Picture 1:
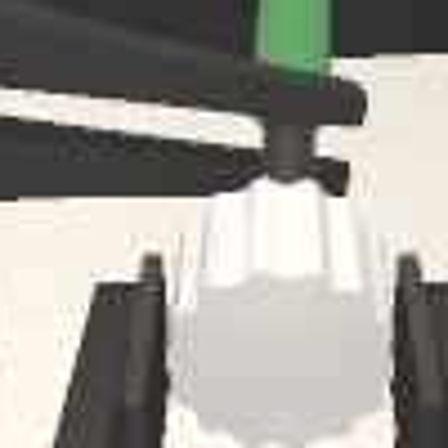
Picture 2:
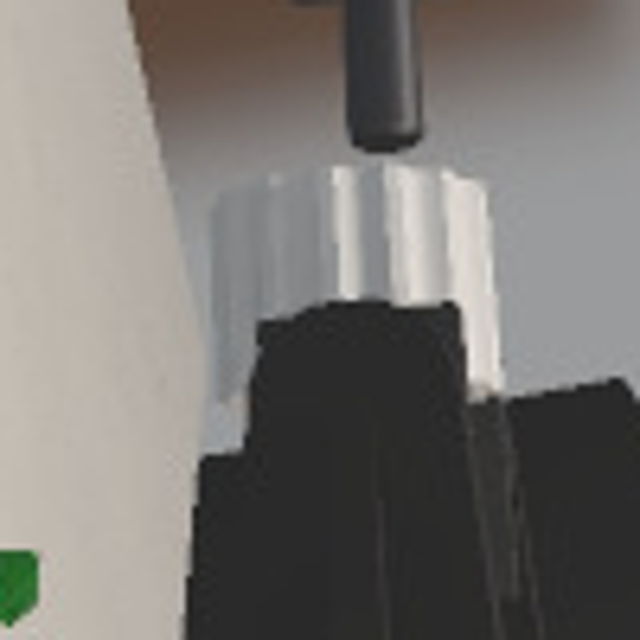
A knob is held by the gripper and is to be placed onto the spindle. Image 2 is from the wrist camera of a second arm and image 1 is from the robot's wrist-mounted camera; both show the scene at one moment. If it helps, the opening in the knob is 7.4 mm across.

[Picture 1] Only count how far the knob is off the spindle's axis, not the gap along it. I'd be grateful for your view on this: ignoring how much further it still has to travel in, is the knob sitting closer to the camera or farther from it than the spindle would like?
farther

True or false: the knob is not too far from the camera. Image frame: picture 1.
False
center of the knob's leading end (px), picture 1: x=279, y=267
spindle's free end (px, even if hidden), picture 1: x=286, y=215
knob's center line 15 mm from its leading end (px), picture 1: x=280, y=349
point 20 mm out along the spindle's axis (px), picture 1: x=282, y=318
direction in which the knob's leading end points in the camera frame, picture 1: [0.00, -0.59, 0.81]
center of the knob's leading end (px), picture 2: x=347, y=203
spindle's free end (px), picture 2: x=386, y=143
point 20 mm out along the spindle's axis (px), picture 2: x=399, y=357
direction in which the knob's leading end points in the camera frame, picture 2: [-0.05, -0.96, 0.26]
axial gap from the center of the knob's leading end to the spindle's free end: 5.6 mm
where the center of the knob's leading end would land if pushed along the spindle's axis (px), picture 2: x=344, y=145
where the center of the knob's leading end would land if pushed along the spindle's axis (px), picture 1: x=280, y=241

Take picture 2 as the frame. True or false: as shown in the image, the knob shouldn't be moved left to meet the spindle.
True

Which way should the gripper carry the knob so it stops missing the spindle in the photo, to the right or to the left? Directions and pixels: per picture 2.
It should carry it to the right.

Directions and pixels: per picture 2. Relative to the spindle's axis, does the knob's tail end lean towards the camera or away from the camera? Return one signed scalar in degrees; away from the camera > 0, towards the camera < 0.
2

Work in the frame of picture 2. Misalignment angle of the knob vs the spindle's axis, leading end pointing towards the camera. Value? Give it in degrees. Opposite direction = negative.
2
